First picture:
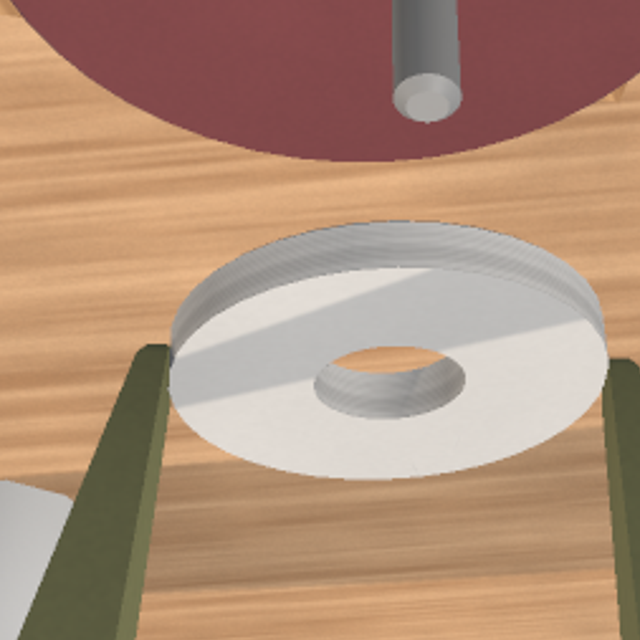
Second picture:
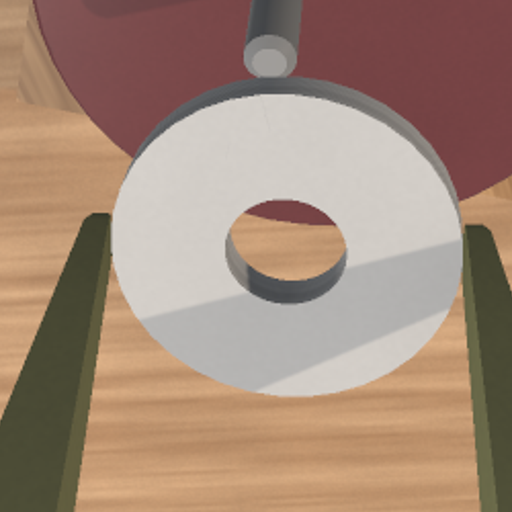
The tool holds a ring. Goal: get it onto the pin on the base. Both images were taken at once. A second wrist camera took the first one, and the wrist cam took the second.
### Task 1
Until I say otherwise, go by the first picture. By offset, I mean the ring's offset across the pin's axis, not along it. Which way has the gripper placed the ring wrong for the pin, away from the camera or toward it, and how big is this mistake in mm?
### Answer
Toward the camera, 2.0 mm.

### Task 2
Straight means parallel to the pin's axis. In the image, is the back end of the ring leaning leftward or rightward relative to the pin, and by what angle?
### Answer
Rightward, 2°

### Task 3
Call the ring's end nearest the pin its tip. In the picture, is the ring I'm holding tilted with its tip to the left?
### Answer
Yes

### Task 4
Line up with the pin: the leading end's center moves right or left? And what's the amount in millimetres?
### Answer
3.8 mm right

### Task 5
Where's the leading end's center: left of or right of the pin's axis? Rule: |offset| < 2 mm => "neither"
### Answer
Left

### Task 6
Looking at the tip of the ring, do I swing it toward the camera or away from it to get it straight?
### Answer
Away
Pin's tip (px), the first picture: (427, 106)
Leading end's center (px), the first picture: (387, 337)
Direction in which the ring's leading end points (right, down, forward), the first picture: [-0.06, -0.80, 0.59]
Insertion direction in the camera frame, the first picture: [-0.03, -0.71, 0.70]
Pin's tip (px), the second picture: (269, 63)
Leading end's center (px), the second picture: (289, 229)
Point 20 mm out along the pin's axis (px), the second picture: (256, 166)
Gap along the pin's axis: 27.9 mm
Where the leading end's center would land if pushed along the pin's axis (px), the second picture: (302, 77)
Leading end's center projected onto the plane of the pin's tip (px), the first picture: (385, 92)
